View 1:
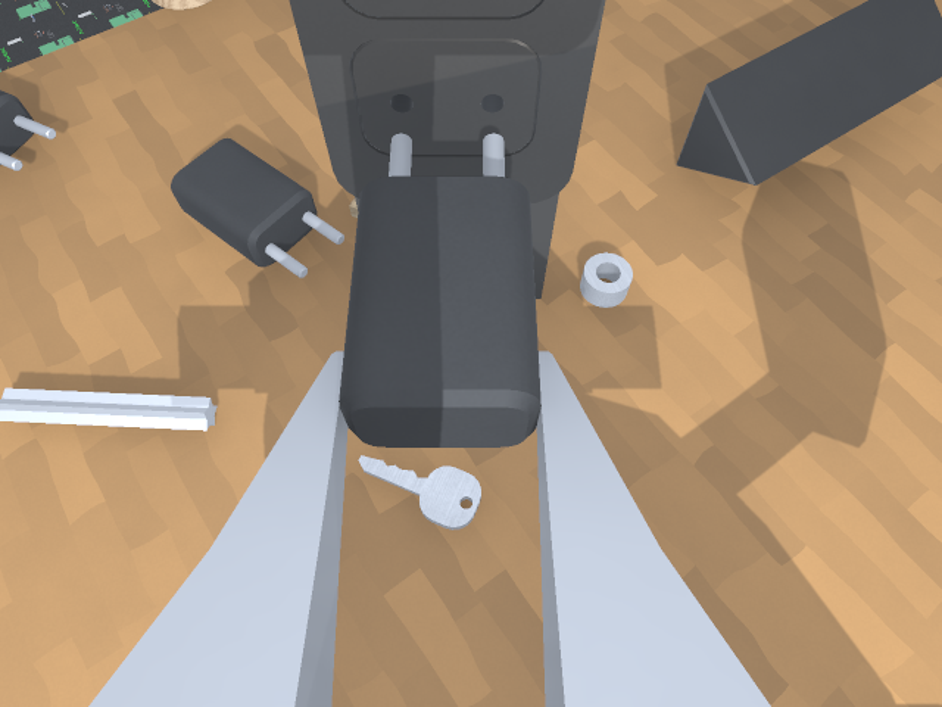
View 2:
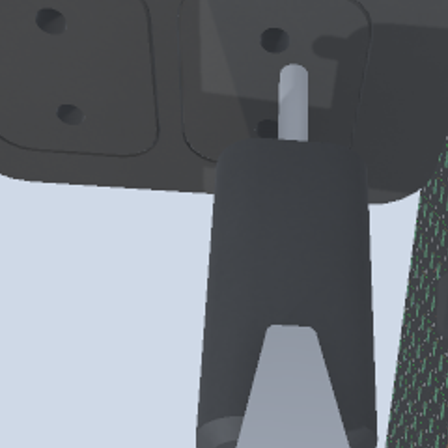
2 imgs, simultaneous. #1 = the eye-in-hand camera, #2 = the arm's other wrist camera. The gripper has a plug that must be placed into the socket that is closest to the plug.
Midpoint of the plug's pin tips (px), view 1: (447,139)
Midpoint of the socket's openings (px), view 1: (447,103)
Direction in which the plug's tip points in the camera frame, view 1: [0.00, -0.88, 0.47]
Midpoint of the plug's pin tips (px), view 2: (289,119)
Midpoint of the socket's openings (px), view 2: (271,87)
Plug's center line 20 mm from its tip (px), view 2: (287,215)
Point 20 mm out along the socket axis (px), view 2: (268,179)
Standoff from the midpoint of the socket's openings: 7.1 mm
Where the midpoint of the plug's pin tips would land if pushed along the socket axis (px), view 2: (290,88)
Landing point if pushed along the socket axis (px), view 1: (448,115)

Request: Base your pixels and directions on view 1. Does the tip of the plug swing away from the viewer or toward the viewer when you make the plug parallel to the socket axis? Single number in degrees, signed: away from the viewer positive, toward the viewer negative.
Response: 0

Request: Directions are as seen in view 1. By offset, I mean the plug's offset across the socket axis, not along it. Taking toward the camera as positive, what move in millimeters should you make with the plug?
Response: 3.1 mm

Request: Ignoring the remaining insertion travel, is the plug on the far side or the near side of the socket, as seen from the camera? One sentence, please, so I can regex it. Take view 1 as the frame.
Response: It is on the far side.

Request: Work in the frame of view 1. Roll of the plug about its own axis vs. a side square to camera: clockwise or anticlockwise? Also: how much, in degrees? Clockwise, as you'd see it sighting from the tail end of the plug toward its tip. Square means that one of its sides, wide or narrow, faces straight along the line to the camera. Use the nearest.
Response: 3 degrees anticlockwise

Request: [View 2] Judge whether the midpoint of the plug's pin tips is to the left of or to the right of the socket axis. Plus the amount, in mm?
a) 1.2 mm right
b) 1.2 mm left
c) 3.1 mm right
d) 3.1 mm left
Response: c

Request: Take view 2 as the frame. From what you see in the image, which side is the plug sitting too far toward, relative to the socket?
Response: The right
